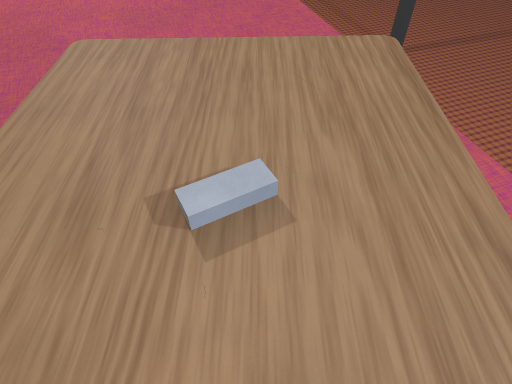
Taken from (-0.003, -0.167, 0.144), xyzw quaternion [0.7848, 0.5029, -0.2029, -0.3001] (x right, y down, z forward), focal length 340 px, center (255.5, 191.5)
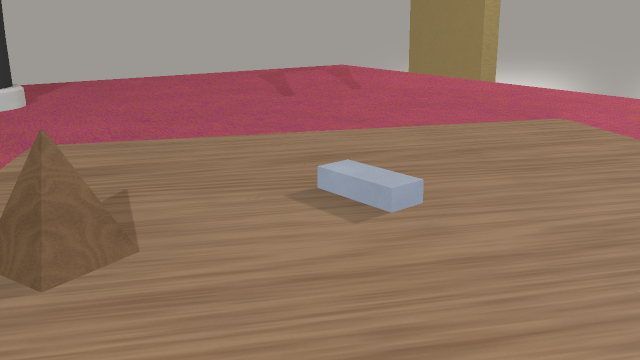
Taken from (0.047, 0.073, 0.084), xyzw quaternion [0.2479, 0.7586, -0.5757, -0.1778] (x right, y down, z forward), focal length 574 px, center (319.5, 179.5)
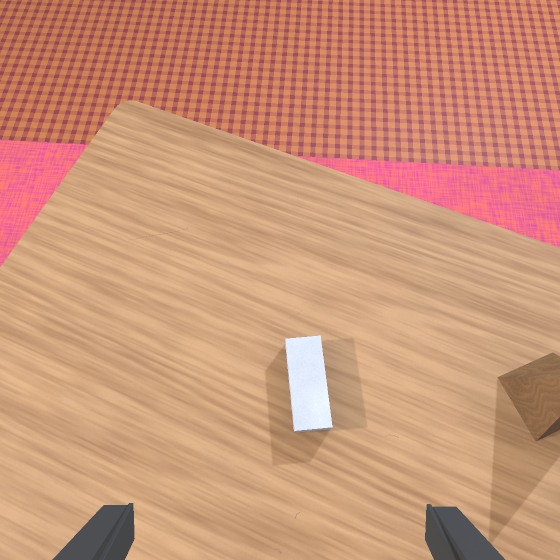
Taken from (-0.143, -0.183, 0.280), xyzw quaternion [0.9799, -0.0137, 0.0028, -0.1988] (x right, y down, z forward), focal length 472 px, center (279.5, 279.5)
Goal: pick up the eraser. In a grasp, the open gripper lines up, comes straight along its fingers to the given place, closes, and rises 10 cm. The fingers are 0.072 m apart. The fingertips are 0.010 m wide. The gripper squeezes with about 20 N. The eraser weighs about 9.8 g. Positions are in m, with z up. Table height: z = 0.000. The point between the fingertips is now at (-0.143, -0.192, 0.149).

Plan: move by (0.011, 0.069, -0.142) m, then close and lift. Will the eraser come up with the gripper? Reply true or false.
true
